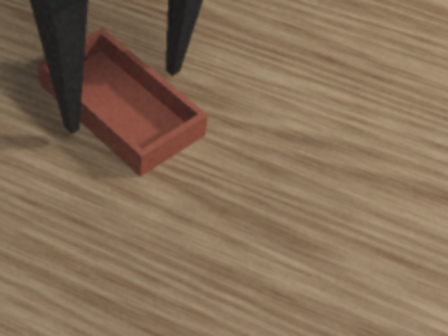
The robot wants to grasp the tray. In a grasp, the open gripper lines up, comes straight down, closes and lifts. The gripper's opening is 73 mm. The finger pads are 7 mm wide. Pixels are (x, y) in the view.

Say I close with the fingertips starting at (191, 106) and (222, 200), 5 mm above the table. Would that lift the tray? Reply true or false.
false
